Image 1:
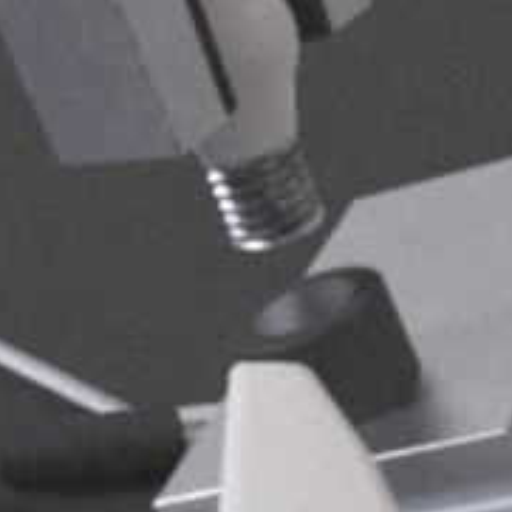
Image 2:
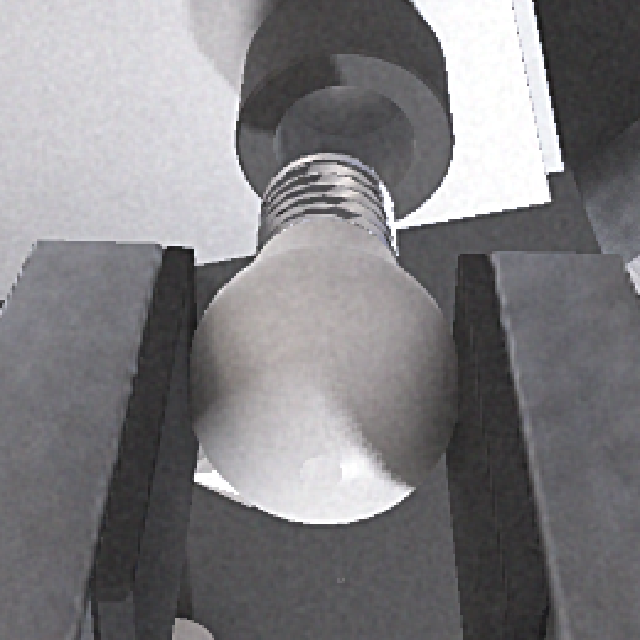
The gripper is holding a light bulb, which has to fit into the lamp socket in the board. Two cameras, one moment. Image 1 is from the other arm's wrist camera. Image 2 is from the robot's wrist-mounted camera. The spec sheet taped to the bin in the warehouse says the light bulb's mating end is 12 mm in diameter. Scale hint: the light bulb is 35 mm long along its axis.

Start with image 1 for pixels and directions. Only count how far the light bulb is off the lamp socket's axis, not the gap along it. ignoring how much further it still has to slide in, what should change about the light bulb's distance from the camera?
make it closer

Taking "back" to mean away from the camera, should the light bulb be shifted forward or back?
forward

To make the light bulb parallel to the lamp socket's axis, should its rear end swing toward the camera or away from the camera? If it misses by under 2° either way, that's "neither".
away

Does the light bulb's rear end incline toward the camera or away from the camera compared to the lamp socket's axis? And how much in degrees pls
3.8° toward

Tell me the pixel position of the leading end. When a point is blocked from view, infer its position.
(279, 229)

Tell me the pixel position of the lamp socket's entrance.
(304, 306)

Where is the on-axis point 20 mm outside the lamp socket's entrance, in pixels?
(240, 164)

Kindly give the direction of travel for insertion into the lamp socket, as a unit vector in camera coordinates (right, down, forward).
[0.38, 0.88, 0.28]

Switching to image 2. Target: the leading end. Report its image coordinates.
(327, 208)

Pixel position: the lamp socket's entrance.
(344, 146)

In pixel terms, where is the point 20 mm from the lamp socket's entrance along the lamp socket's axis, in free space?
(344, 279)

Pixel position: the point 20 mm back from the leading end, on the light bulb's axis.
(324, 341)

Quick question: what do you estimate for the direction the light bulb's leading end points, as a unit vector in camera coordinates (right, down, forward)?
[0.03, -0.44, 0.90]

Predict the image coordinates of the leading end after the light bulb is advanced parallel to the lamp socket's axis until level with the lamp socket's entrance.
(328, 145)

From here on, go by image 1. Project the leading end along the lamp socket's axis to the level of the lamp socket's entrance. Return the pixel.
(310, 300)
